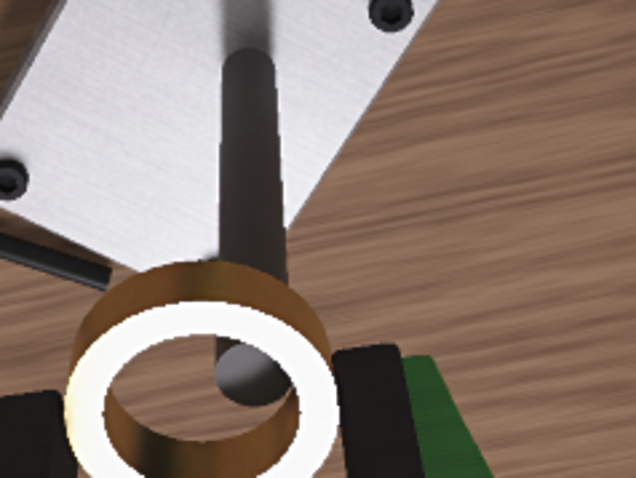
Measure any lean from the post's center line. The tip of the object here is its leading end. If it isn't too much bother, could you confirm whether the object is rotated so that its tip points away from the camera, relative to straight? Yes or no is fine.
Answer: No
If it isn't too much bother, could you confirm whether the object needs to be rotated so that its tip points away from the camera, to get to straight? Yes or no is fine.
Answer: Yes
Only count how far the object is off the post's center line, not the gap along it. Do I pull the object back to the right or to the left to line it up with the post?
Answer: right
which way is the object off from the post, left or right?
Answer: left
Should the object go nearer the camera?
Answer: No
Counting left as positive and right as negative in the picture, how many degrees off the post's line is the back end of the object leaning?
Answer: -2°
